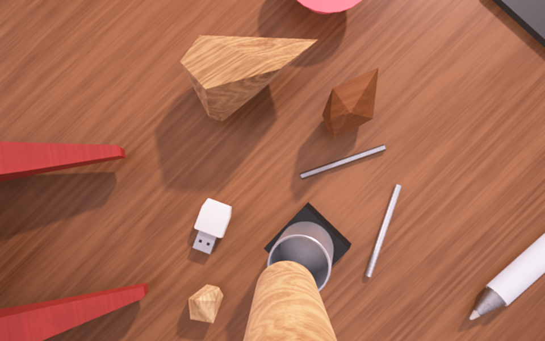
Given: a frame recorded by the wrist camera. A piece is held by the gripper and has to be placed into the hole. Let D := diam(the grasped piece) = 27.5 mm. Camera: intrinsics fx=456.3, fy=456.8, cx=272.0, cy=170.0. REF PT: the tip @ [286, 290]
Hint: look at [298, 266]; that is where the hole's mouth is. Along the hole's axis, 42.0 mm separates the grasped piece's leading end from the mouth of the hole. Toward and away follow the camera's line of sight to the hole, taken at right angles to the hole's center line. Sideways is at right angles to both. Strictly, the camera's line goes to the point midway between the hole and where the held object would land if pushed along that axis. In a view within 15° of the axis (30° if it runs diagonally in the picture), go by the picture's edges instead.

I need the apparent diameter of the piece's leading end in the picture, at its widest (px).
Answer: 54
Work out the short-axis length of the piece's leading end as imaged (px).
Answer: 53
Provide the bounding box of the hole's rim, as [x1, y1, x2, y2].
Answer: [269, 237, 328, 295]
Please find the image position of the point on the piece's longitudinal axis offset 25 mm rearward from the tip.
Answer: [287, 305]
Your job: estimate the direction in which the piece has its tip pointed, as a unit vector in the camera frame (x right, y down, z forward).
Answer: [0.02, 0.03, 1.00]
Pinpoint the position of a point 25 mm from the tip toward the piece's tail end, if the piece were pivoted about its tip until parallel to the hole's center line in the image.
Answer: [277, 311]
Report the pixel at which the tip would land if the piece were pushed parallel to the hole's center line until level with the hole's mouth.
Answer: [296, 265]
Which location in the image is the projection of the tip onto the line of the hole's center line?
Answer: [288, 291]
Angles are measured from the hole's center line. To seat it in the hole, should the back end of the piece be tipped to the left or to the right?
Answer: left
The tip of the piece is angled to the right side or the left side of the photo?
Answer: It is angled to the left side.
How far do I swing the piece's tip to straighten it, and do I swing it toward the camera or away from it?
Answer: 8°, toward the camera
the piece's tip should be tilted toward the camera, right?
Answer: yes
